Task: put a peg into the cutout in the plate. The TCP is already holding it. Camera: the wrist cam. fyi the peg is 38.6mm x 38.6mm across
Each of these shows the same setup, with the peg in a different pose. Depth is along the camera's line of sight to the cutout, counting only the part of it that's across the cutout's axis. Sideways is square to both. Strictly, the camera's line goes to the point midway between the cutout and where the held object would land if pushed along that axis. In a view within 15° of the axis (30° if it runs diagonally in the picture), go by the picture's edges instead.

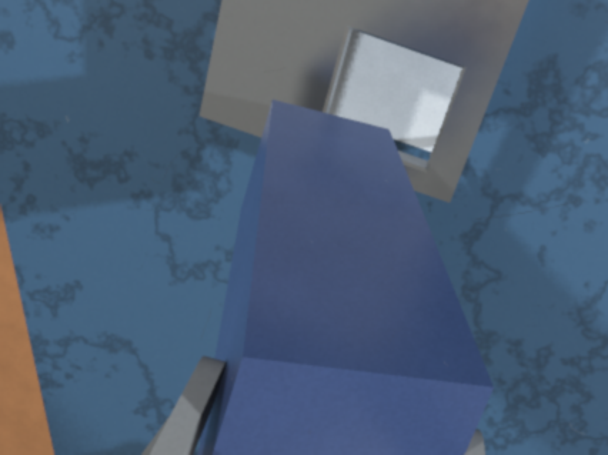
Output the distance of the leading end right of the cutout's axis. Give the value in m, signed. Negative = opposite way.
-0.0090

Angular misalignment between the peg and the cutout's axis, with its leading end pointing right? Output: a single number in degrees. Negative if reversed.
-15
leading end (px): (315, 167)
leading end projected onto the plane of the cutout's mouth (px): (327, 150)

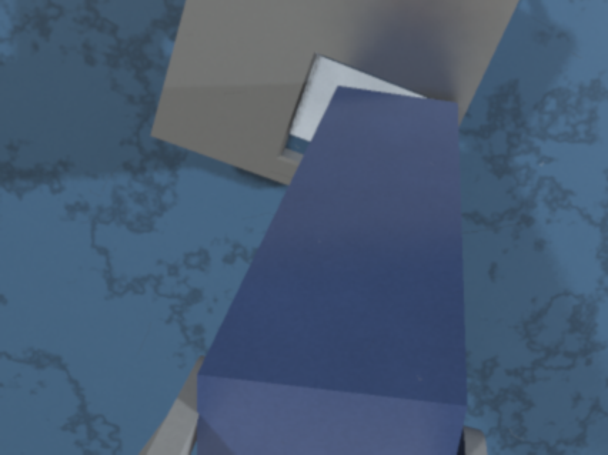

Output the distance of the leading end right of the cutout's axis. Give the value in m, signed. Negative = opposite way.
0.0133

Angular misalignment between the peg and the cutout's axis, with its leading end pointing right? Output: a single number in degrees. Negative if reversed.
0
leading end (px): (390, 147)
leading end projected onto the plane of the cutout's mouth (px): (391, 143)

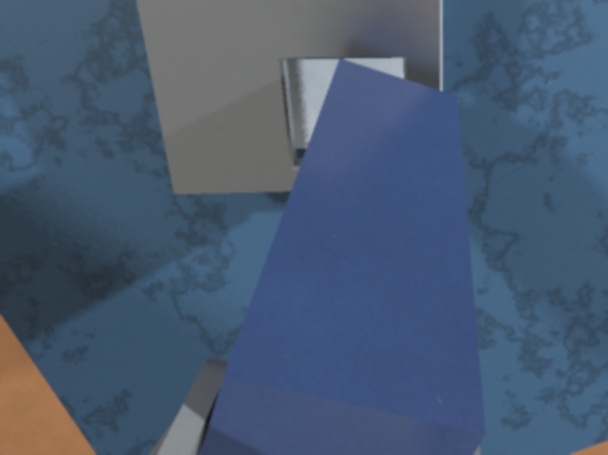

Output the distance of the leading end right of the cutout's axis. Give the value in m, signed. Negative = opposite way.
0.0119

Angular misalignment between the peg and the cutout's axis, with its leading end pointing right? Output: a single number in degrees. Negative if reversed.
1
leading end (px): (380, 128)
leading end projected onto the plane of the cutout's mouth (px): (382, 117)

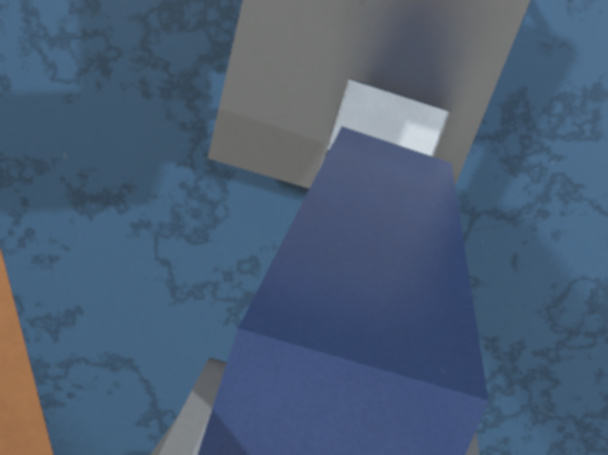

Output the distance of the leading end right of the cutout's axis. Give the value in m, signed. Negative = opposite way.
0.0023

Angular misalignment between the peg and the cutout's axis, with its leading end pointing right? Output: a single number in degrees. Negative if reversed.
0
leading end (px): (378, 196)
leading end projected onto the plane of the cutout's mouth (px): (386, 157)

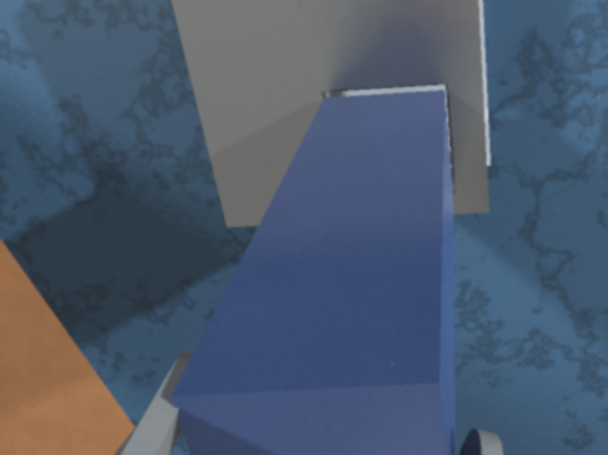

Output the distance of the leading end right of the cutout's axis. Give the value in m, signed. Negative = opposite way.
0.0001

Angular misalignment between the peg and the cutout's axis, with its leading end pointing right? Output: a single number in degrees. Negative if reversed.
0
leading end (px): (390, 147)
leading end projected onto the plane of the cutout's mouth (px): (391, 144)

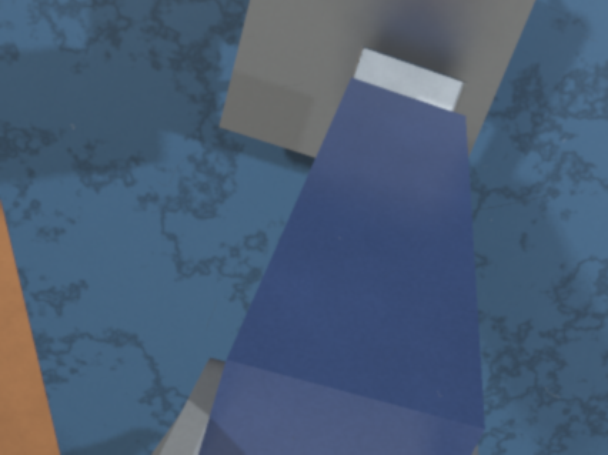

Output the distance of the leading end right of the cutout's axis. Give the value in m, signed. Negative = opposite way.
0.0000

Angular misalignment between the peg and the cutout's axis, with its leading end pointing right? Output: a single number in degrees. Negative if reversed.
0
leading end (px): (390, 147)
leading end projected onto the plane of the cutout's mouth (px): (397, 112)

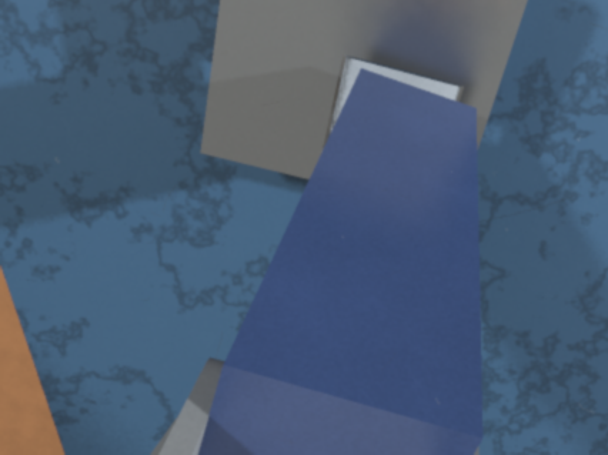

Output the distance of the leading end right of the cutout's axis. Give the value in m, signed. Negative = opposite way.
0.0044

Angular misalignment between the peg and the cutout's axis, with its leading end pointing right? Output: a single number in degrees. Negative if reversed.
1
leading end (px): (400, 138)
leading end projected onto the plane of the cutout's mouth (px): (402, 126)

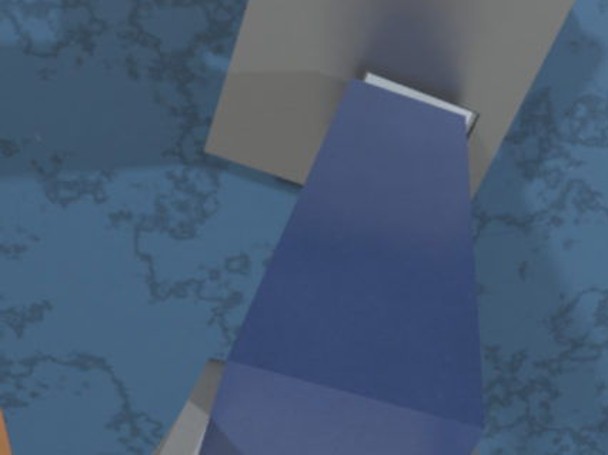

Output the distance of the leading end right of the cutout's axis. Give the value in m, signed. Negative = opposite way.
-0.0036

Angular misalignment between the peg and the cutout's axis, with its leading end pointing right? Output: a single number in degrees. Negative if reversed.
2
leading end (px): (390, 147)
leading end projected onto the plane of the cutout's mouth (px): (392, 136)
